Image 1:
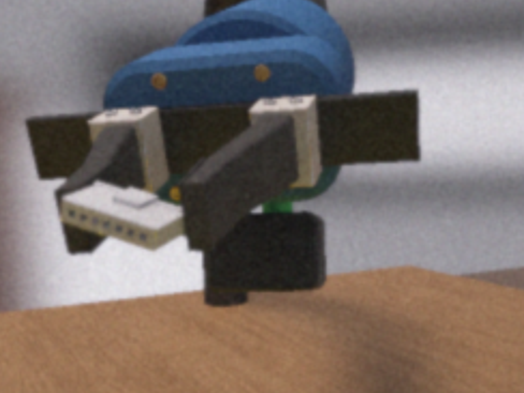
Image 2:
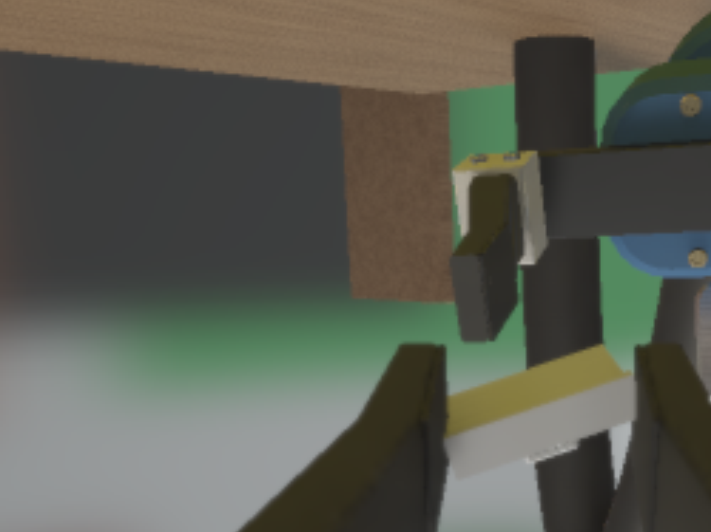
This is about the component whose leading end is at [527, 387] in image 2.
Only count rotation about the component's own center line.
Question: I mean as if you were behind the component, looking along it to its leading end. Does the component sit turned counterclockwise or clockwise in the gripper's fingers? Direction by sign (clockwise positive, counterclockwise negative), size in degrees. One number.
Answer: -17

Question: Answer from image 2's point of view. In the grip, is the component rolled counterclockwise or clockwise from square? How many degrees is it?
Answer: counterclockwise, 17 deg

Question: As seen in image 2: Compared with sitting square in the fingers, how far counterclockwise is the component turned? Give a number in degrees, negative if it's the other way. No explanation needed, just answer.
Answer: +17

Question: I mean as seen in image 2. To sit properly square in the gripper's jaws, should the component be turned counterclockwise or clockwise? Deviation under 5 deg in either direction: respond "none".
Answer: clockwise

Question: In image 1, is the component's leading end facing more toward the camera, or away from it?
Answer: toward
